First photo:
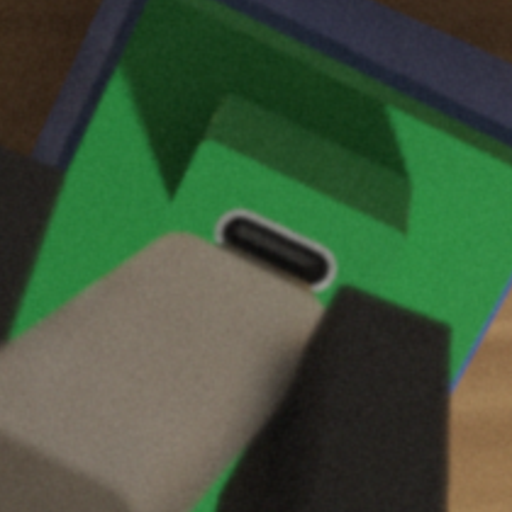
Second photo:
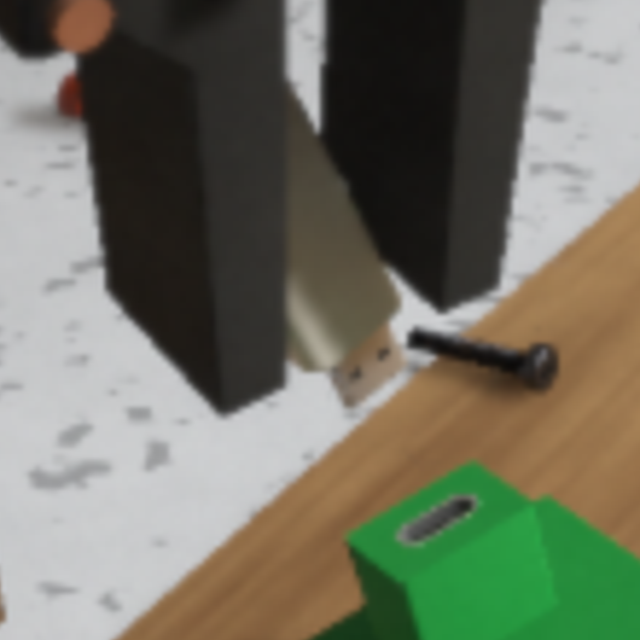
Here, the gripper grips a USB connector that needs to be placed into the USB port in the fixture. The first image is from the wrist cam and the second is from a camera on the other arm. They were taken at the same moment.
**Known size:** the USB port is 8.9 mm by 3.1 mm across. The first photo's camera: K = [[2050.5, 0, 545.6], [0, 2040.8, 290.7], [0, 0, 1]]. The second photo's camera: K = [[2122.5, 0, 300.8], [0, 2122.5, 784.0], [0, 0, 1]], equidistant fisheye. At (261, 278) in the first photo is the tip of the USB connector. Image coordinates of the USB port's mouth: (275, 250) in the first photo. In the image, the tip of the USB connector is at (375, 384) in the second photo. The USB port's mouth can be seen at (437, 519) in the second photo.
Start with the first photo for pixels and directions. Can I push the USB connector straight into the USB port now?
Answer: Not yet. Tilt the USB connector's back end 9 deg right and 4 deg to the far side, pivoting on its leading end. Move the USB connector 3.7 mm to the far side. Then slide it straight in.
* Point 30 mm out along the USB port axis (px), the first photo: (228, 404)
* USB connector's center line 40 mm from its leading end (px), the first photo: (66, 456)
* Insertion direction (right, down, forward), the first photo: [-0.03, -0.34, 0.94]
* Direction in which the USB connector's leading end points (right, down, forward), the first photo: [0.11, -0.23, 0.97]
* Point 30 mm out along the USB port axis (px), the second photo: (372, 281)
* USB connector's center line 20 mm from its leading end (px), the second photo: (295, 233)
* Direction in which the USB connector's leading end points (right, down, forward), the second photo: [0.41, 0.61, 0.68]
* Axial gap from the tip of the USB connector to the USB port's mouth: 16.5 mm
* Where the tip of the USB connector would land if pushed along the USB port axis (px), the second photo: (411, 510)
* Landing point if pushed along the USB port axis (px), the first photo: (284, 205)

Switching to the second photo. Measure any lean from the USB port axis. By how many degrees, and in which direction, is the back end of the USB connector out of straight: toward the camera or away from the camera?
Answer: 2°, toward the camera

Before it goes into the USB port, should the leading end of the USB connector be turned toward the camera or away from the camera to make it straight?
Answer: toward
